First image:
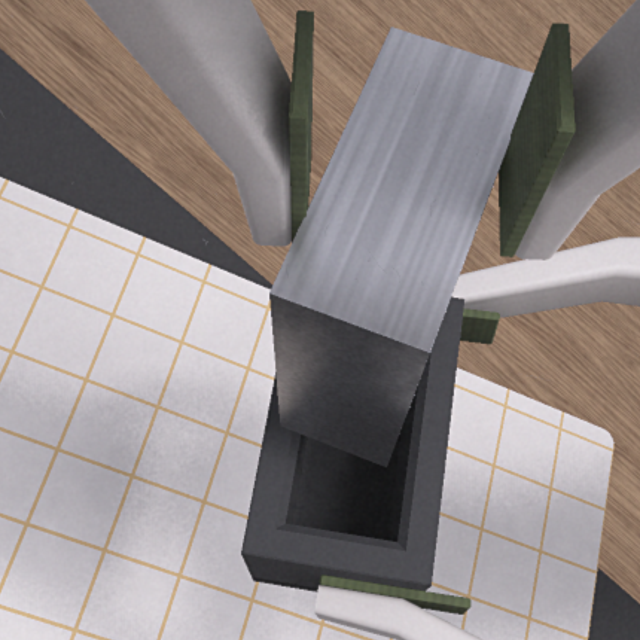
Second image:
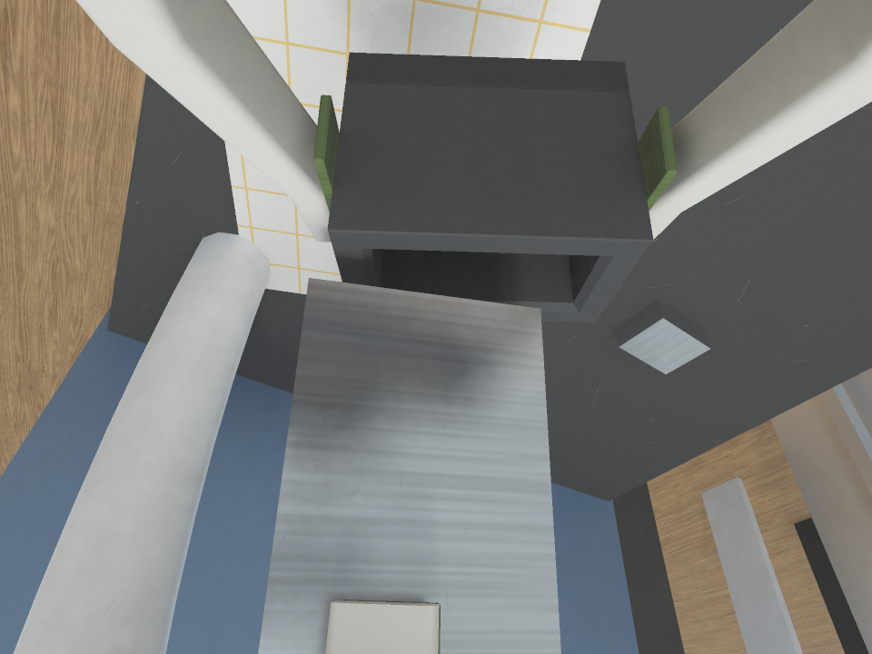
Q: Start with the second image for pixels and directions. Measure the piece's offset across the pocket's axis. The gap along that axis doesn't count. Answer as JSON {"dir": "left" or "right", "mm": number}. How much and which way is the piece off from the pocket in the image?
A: {"dir": "left", "mm": 15.7}
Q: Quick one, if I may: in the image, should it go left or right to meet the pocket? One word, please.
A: right
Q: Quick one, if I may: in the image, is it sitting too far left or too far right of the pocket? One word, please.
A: left
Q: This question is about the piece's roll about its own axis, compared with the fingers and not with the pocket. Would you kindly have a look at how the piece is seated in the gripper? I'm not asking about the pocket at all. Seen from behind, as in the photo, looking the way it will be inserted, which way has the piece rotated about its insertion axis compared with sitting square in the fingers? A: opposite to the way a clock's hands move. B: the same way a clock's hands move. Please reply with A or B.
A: B
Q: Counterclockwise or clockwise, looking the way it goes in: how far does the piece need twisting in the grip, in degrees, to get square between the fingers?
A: counterclockwise, 19 degrees
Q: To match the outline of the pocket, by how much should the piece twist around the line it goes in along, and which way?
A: Anticlockwise, 12°.
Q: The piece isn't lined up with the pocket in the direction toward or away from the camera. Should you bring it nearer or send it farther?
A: Farther
